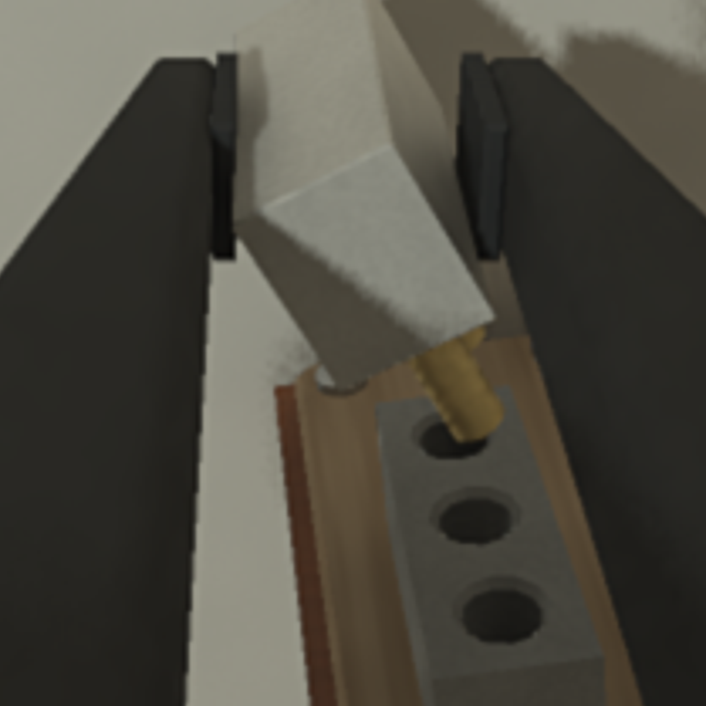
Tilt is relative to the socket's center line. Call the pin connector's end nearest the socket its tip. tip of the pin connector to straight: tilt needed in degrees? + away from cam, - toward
-2°
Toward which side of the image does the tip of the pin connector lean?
Right
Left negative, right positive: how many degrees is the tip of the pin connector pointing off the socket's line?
23°
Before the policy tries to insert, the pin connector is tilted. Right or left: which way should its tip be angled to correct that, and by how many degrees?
Left, 23 degrees
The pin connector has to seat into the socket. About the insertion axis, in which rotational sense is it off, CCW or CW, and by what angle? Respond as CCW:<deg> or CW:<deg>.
CW:3
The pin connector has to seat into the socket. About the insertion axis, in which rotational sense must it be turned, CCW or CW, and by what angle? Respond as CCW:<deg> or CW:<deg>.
CCW:3
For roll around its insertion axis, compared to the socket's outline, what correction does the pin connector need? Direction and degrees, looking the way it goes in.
Counterclockwise 3°
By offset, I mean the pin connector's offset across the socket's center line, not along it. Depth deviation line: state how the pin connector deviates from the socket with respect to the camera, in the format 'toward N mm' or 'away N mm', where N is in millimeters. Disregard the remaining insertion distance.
away 8 mm
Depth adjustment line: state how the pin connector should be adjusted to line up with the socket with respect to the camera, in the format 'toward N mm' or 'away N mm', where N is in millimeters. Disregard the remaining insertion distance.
toward 8 mm
